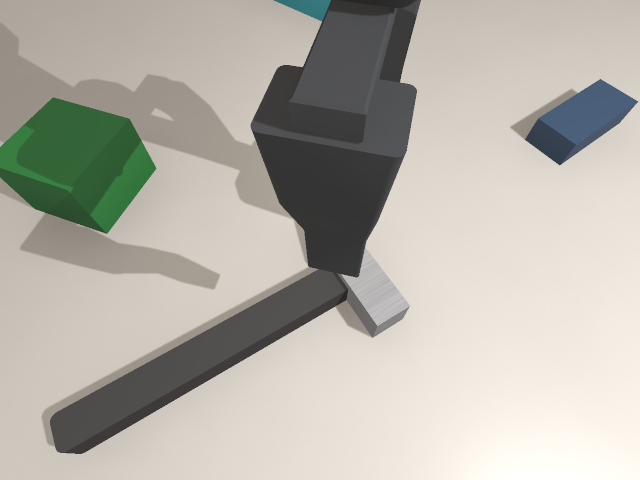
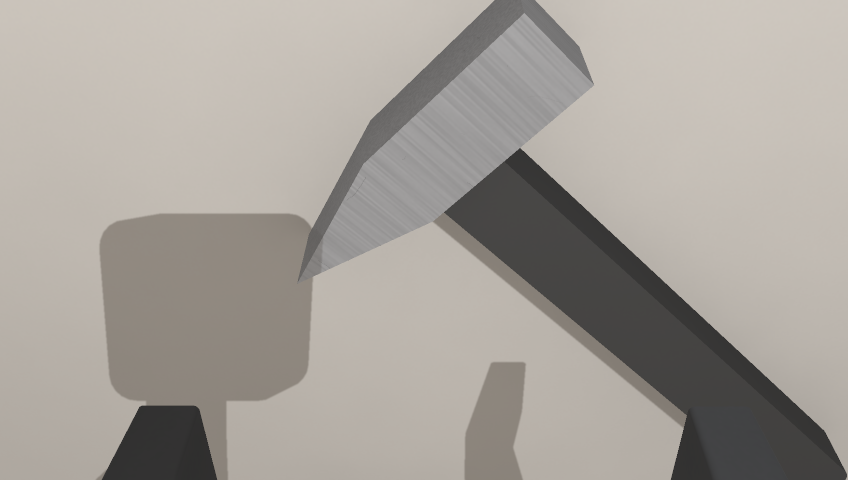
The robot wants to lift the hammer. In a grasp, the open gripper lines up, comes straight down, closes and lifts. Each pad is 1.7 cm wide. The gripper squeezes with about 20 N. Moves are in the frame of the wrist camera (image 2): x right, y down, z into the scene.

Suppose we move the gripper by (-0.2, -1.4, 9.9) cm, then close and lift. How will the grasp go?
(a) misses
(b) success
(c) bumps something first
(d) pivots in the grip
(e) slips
c

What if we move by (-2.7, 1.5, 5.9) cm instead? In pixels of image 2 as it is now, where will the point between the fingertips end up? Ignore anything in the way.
(307, 445)

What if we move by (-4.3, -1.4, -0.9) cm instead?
(102, 362)

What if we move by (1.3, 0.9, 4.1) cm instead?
(506, 437)
